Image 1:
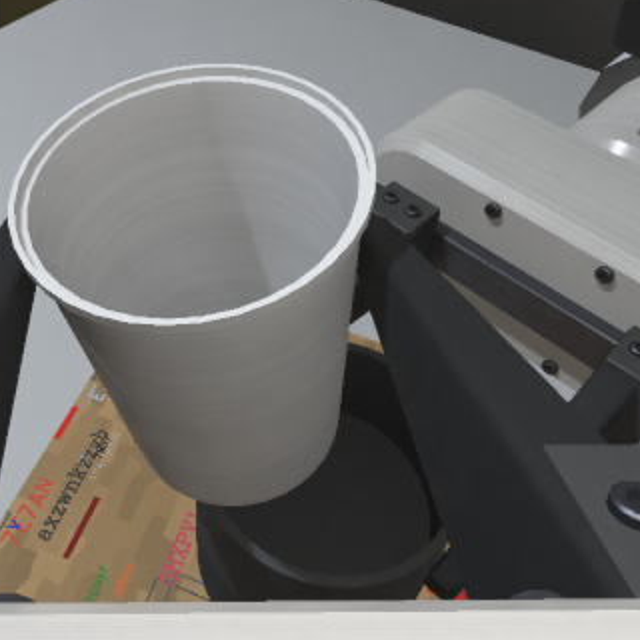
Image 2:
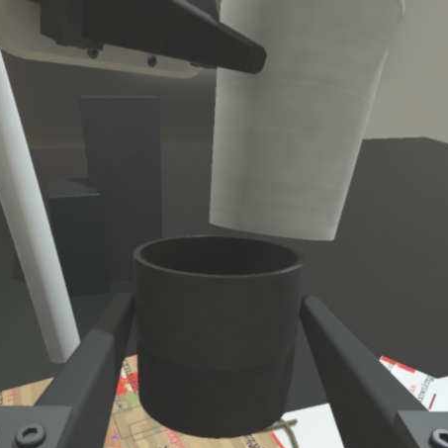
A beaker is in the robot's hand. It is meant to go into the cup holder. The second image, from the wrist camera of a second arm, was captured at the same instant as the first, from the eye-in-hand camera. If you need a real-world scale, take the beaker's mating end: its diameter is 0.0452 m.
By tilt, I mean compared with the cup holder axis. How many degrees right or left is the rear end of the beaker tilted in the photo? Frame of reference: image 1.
8° left.
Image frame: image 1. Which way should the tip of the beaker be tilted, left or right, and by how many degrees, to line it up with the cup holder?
Left, 8 degrees
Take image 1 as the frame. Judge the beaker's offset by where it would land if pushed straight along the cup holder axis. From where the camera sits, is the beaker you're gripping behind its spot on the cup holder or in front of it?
Behind
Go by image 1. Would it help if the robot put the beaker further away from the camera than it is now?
No
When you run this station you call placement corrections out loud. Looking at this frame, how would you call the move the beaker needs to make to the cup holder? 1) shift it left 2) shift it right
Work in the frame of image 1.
2
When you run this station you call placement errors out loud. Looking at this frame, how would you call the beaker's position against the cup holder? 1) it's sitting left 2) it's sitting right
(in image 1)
1
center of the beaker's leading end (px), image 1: (234,407)
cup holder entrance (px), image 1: (328,449)
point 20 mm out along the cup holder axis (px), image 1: (339,401)
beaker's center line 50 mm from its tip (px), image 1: (204,260)
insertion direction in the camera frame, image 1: [0.03, 0.68, 0.73]
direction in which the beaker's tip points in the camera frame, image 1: [0.16, 0.68, 0.71]
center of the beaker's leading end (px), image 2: (270,229)
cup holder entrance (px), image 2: (219,252)
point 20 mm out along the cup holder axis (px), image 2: (221,193)
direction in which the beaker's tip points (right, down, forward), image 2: [-0.12, 0.96, 0.25]
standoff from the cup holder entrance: 6.5 mm
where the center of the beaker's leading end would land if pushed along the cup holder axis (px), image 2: (269,247)
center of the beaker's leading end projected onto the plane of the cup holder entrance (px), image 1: (233,421)
